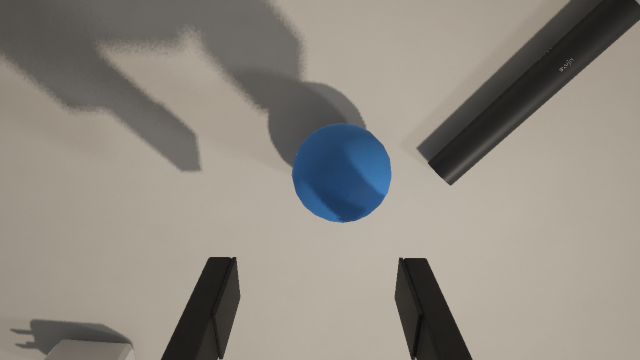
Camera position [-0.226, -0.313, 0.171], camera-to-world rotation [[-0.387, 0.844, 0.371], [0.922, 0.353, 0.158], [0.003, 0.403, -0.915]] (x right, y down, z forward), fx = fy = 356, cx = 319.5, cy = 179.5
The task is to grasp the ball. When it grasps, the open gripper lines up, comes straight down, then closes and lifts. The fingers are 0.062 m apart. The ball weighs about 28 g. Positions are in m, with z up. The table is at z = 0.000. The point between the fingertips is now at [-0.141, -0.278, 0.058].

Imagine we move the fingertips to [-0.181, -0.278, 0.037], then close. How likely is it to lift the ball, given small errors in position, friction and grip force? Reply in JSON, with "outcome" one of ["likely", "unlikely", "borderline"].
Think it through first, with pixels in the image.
Open fingertips: [279, 170] and [431, 171]
Their height above the table: 0.037 m
Way in: clear.
The fingers overlap it by 0.008 m from their tips.
They meet a corner or a slope.
That's too steep for friction to hold.
Answer: {"outcome": "unlikely"}
